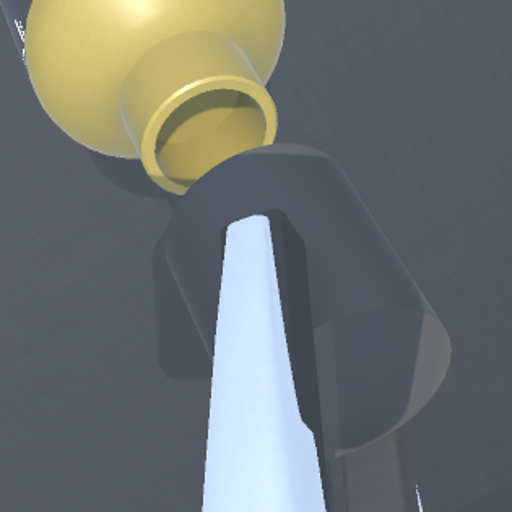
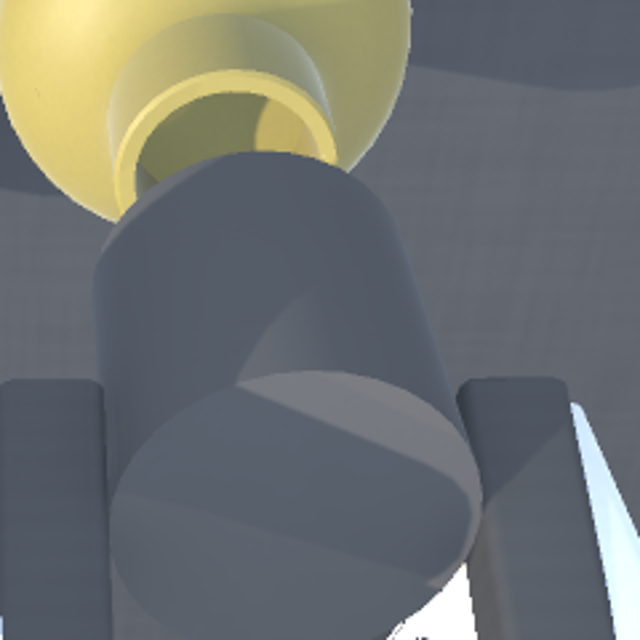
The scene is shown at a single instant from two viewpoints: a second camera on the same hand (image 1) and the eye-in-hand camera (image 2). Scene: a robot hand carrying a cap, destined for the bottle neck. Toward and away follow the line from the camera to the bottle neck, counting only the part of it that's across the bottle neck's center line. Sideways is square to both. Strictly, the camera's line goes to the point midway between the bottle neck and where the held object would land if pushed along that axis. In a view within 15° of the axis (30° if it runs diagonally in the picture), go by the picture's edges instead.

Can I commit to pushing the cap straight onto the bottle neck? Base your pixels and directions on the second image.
Yes. It's lined up and straight, so slide it straight on.
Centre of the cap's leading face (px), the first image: [257, 224]
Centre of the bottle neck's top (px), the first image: [211, 140]
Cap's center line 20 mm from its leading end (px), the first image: [311, 324]
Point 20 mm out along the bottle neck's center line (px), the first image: [257, 225]
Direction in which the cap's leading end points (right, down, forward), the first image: [-0.28, -0.73, 0.63]
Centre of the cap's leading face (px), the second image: [248, 290]
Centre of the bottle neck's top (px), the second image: [227, 177]
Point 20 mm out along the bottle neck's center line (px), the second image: [250, 292]
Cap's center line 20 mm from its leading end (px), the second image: [276, 430]
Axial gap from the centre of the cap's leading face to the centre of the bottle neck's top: 19.9 mm
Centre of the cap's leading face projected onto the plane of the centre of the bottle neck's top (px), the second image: [226, 175]
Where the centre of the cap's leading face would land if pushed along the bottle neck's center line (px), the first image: [211, 139]
